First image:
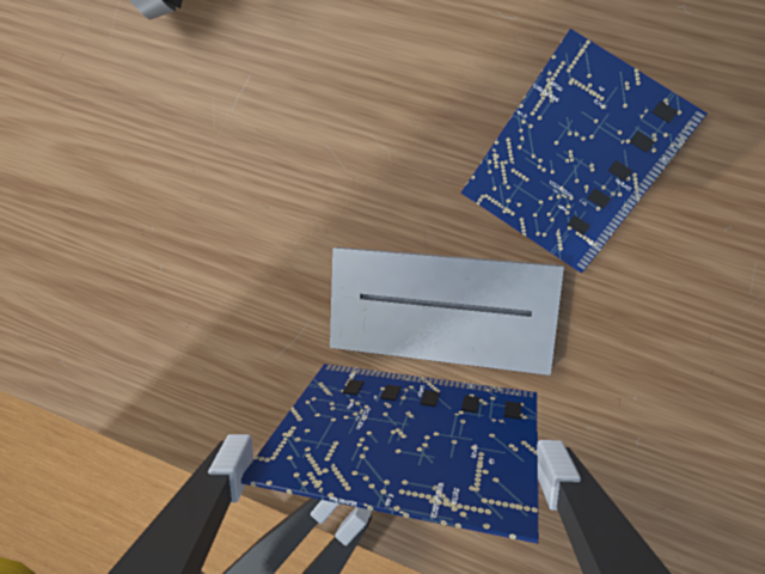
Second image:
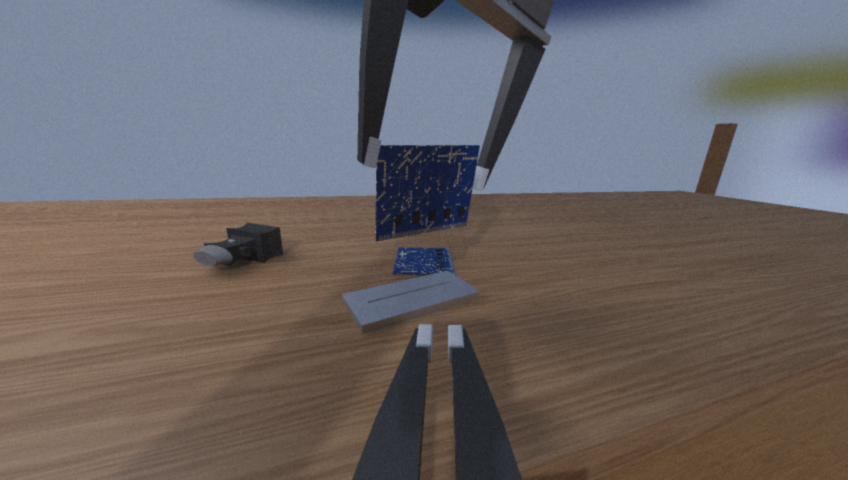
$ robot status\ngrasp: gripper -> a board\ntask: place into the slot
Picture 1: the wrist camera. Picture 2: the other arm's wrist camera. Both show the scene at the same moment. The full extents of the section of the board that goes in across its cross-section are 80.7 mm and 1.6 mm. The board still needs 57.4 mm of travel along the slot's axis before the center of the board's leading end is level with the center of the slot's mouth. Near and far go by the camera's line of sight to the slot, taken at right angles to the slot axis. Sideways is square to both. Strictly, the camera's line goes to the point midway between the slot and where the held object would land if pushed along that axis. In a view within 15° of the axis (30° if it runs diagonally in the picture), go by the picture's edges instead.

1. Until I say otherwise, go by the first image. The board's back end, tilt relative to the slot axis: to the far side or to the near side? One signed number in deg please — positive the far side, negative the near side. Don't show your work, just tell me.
10

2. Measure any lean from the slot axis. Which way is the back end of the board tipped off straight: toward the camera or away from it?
The back end is tipped away from the camera.

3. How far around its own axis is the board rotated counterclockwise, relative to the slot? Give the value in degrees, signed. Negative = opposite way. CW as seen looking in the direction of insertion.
1

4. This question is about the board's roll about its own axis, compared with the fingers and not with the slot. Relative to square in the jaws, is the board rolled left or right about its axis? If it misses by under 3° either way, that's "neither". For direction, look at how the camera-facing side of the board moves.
neither

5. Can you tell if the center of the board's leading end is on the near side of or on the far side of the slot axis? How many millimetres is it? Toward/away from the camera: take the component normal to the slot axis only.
Far side, 14.0 mm

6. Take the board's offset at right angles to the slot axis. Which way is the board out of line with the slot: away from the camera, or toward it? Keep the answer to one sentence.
It is out of line away from the camera.
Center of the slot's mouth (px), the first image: x=442, y=304
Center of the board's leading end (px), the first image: x=425, y=378
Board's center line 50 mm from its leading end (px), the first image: x=392, y=468
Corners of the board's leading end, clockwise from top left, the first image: x=328, y=364, x=531, y=391, x=531, y=394, x=328, y=367
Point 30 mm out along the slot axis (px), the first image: x=434, y=320
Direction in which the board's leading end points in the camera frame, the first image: [0.26, -0.36, 0.90]
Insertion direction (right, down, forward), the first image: [0.23, -0.19, 0.96]
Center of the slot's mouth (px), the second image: x=413, y=291
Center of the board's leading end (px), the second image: x=424, y=232
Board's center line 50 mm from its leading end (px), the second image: x=431, y=168
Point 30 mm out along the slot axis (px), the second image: x=413, y=259
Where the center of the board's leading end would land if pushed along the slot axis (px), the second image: x=422, y=298
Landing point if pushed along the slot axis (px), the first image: x=443, y=336
